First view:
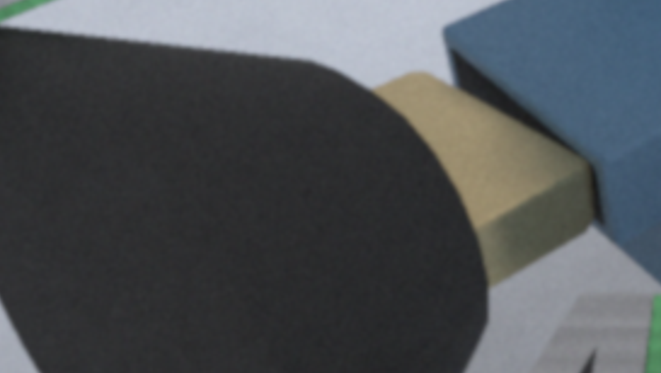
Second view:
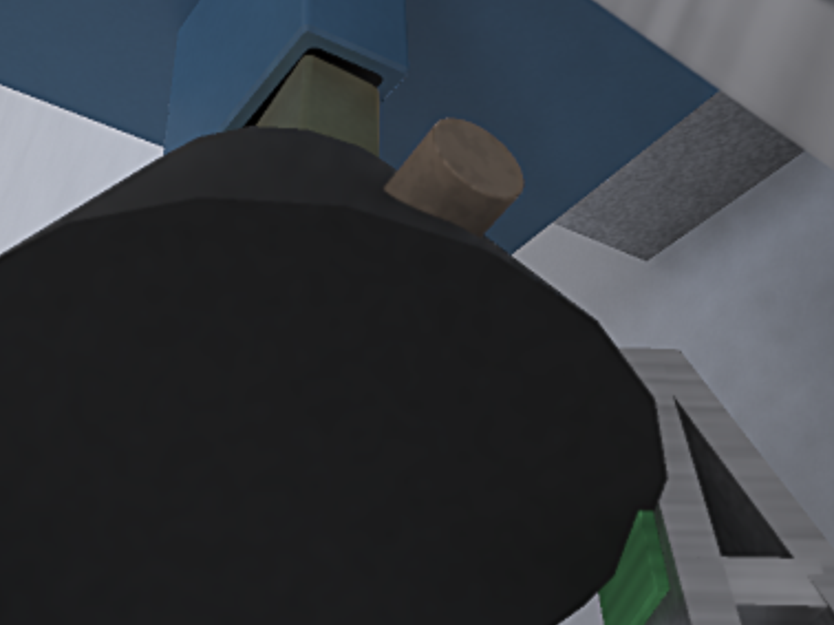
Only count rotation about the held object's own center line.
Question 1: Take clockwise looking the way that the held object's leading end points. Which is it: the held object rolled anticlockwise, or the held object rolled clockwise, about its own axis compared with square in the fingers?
clockwise
